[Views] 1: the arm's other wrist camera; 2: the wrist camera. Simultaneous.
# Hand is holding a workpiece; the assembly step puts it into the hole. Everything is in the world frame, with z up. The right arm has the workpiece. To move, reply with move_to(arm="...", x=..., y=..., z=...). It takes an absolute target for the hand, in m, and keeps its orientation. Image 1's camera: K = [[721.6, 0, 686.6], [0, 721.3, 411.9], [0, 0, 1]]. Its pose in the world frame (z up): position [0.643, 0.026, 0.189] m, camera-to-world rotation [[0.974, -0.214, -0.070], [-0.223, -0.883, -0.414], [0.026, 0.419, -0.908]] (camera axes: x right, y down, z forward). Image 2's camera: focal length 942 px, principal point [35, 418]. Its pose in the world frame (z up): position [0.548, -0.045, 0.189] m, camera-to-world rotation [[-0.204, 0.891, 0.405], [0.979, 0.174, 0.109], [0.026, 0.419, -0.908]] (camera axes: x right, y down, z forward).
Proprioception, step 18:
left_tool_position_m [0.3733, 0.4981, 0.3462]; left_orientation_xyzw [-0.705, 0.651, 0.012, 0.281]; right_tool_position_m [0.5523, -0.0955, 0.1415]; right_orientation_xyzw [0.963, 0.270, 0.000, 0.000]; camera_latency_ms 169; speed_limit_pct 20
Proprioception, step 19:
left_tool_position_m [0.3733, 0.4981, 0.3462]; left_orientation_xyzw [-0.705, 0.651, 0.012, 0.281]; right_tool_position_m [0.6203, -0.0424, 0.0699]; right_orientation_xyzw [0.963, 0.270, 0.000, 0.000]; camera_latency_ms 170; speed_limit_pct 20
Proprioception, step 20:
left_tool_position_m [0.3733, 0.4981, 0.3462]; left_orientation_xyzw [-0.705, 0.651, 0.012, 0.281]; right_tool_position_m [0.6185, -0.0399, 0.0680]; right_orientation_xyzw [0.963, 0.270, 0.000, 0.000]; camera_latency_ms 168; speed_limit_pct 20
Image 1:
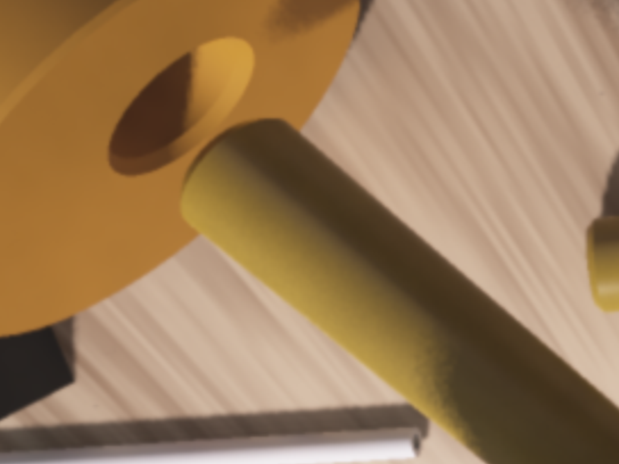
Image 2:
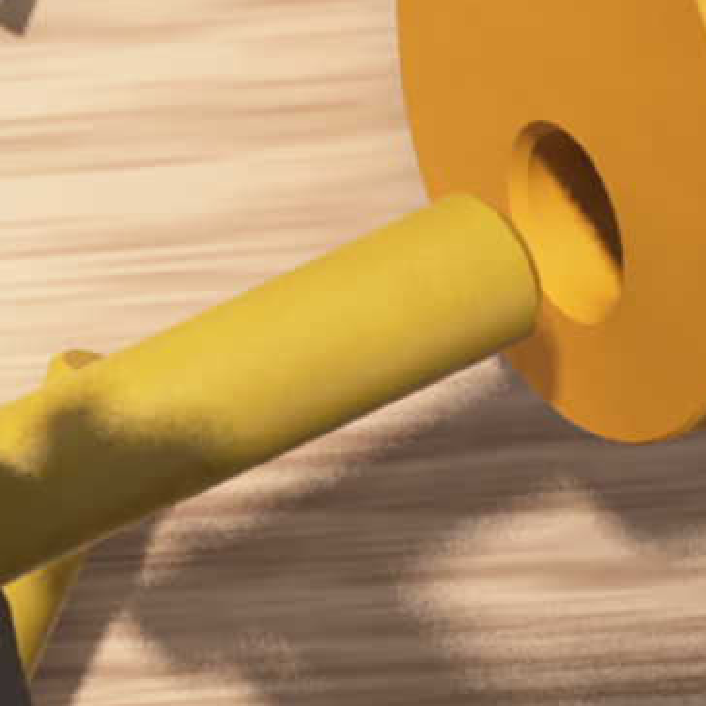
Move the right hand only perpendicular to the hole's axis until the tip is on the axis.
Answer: move_to(arm="right", x=0.6184, y=-0.0400, z=0.0623)
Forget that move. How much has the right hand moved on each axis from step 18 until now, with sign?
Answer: [0.0662, 0.0556, -0.0735]
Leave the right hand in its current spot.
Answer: move_to(arm="right", x=0.6185, y=-0.0399, z=0.0680)
